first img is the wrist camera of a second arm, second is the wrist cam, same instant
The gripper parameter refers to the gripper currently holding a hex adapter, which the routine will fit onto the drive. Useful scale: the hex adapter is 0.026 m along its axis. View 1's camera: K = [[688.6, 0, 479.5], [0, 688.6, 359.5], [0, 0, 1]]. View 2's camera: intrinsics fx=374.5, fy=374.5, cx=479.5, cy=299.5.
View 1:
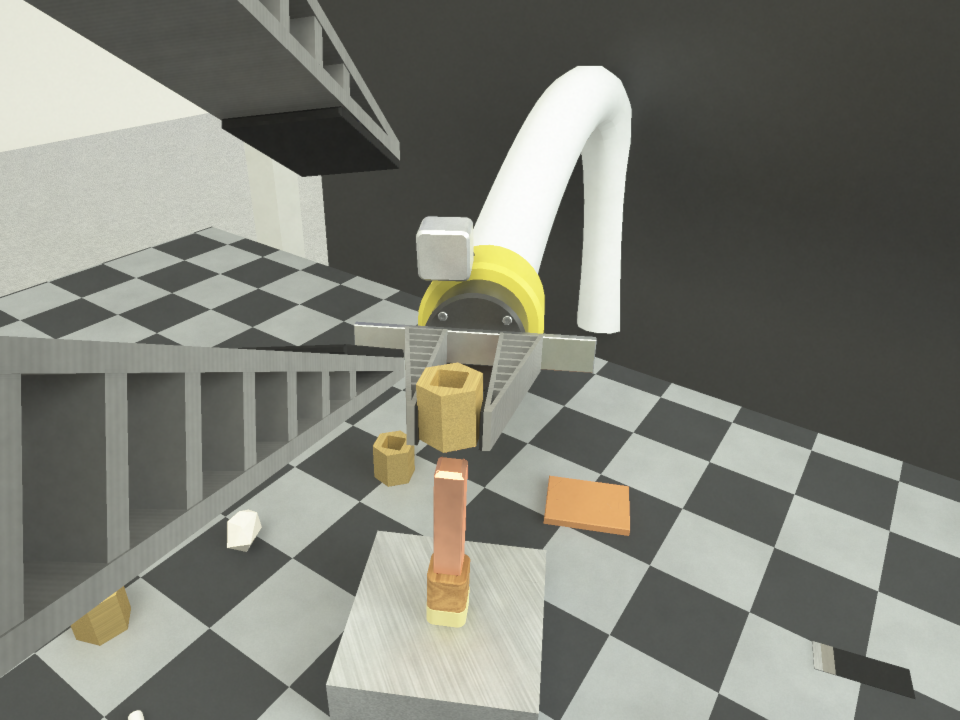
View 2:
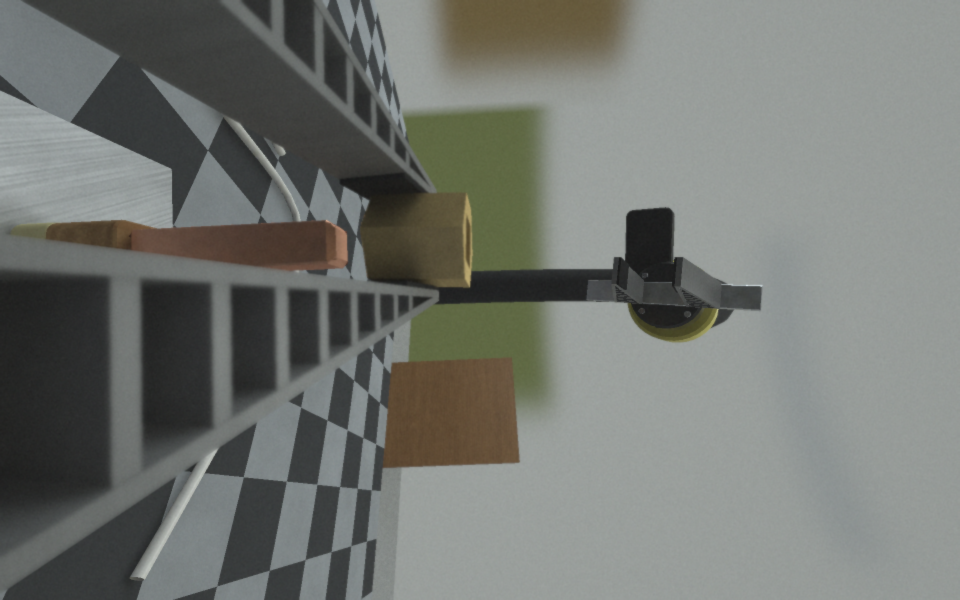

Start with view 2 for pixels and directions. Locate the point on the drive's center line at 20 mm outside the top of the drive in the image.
(407, 241)
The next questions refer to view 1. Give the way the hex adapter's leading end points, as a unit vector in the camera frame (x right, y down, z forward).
[0.01, 0.88, 0.47]
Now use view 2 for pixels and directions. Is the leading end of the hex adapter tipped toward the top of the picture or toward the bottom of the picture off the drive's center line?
up
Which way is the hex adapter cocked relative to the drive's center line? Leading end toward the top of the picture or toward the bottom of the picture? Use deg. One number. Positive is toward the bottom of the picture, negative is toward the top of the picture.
-2
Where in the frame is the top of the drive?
(341, 245)
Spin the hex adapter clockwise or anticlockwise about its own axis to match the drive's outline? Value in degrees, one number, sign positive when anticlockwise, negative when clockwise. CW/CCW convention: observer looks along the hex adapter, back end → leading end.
5
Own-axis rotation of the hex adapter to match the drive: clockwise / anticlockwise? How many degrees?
5° anticlockwise
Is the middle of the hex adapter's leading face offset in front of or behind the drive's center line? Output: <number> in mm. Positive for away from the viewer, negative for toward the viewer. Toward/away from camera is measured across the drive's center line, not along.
-5.0
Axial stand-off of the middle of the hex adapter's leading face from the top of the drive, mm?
12.3 mm
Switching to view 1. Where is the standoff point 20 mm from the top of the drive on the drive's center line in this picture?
(452, 426)
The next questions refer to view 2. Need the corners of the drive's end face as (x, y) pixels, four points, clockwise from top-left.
(334, 223), (347, 231), (348, 264), (335, 259)
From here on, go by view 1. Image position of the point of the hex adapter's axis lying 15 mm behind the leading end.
(450, 403)
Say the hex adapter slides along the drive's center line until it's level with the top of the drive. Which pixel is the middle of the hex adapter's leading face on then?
(451, 457)
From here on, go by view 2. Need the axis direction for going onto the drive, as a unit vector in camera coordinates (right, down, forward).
[-1.00, 0.05, 0.02]
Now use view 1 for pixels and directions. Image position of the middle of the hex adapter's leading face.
(451, 434)
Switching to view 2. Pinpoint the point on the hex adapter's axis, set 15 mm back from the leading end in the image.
(428, 242)
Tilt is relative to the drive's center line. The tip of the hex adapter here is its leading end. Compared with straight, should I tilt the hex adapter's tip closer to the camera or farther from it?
Closer to the camera.
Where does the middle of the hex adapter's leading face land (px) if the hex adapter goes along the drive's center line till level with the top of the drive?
(335, 244)
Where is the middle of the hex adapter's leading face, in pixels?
(377, 242)
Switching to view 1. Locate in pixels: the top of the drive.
(451, 465)
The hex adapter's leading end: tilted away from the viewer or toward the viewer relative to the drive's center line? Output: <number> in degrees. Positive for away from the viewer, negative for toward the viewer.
-3
